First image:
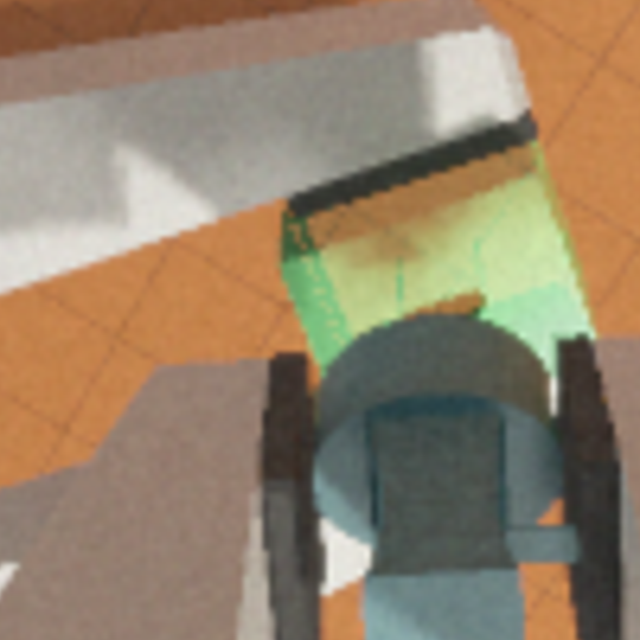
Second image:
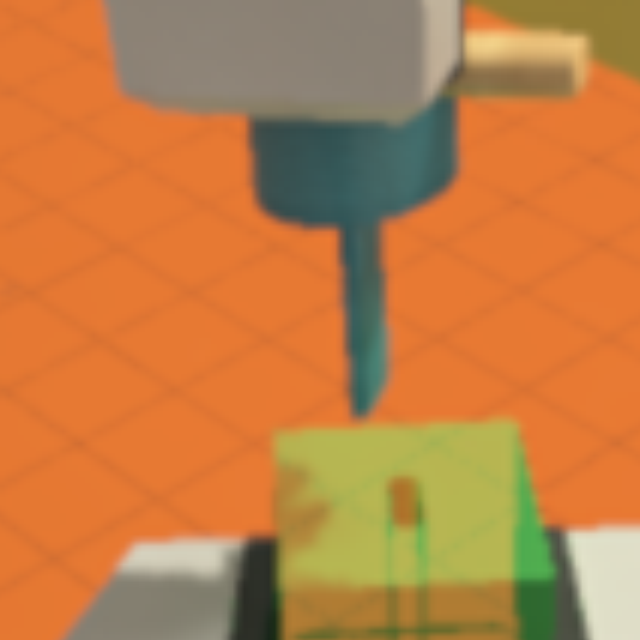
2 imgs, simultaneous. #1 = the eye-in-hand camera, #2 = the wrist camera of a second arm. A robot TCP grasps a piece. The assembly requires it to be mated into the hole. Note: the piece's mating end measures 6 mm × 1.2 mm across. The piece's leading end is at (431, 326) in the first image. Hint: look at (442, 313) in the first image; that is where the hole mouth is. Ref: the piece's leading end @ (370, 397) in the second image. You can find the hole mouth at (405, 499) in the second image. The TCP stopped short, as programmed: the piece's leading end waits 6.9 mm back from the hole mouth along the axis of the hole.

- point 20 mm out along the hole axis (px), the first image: (450, 421)
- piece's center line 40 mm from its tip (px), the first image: (441, 566)
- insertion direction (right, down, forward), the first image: [-0.03, -0.46, 0.89]
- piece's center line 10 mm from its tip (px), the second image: (360, 231)
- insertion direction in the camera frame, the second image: [0.04, 0.83, 0.56]
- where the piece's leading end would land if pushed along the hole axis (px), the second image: (373, 504)
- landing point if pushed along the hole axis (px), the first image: (429, 292)
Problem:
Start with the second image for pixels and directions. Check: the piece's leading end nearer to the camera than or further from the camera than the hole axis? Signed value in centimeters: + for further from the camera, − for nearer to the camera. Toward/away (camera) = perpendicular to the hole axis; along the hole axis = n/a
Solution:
-0.04
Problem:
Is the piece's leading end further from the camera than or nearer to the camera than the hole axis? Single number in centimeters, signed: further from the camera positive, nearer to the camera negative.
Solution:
-0.04
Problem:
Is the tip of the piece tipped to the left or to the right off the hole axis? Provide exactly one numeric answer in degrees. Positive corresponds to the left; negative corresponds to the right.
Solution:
-2
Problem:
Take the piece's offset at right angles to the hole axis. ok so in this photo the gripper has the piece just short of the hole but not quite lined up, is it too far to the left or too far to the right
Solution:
too far to the left
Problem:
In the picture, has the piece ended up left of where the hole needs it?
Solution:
Yes
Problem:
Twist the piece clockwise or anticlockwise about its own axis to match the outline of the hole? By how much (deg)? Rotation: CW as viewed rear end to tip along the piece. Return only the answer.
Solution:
anticlockwise, 16°
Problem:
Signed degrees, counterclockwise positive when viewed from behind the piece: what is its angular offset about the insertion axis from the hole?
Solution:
-16
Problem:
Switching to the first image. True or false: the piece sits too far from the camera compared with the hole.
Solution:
False
